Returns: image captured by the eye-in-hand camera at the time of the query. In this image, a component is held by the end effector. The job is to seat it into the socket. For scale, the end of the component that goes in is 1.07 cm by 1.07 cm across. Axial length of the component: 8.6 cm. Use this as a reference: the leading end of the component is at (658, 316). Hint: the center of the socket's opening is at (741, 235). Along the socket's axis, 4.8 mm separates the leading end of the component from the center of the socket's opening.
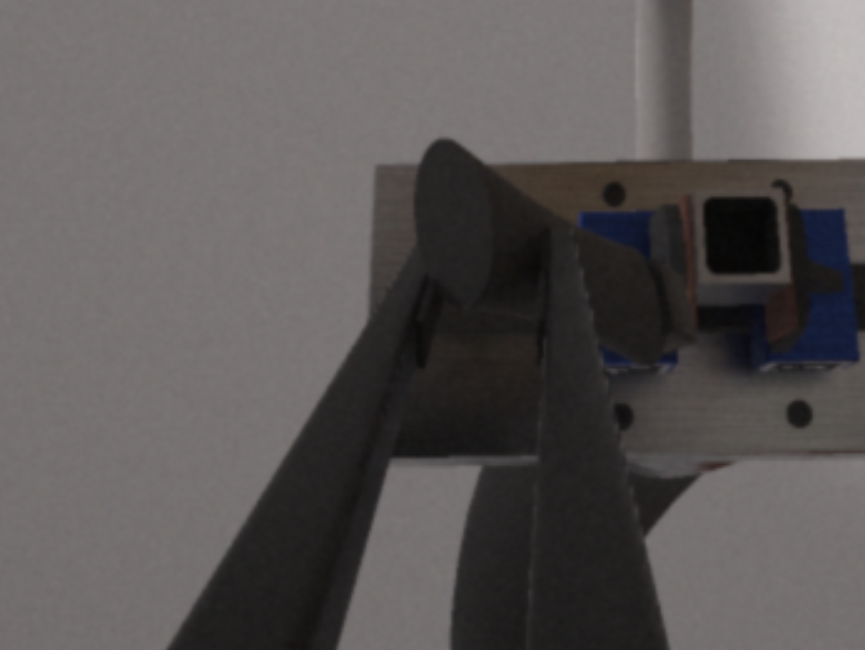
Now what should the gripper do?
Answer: Swing the component's rear end 19° right, pivoting on its tip. Roll it 11° clockwise, as seen from its rear end. Shift the component 14.3 mm right and 12.9 mm up in the image. Then push it straight in.
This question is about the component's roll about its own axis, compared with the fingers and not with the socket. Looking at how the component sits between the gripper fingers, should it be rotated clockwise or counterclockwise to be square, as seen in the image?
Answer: Clockwise
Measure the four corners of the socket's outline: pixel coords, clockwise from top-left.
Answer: (701, 197), (776, 196), (782, 274), (706, 275)
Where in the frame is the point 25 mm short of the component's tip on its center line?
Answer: (614, 296)
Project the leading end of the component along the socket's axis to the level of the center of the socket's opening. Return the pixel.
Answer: (655, 320)
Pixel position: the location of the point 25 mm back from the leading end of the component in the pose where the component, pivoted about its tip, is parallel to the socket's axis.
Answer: (673, 294)
